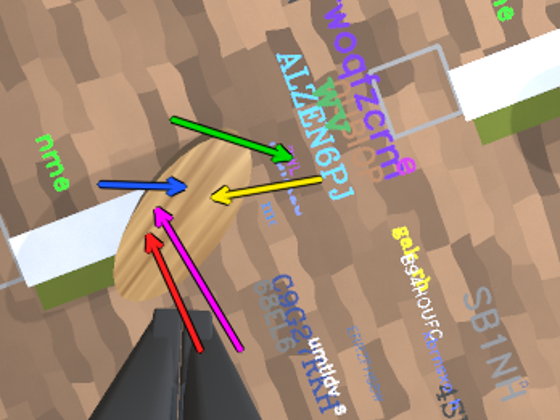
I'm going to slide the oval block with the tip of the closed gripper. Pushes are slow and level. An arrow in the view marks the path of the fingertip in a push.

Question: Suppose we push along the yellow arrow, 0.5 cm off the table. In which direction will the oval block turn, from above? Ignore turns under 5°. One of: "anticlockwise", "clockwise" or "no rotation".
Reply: anticlockwise
